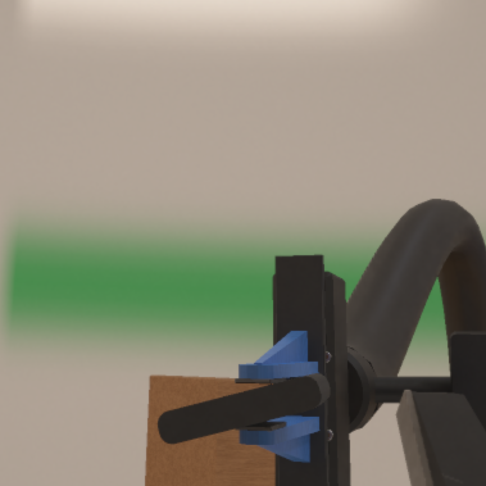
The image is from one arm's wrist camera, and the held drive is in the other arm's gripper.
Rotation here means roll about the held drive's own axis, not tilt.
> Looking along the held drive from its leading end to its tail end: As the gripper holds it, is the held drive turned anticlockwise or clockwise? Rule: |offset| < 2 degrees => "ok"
Anticlockwise
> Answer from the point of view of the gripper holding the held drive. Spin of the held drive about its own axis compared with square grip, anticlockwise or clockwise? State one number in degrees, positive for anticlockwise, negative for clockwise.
-15
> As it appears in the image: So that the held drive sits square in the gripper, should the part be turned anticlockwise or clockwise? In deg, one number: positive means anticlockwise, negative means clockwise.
-15
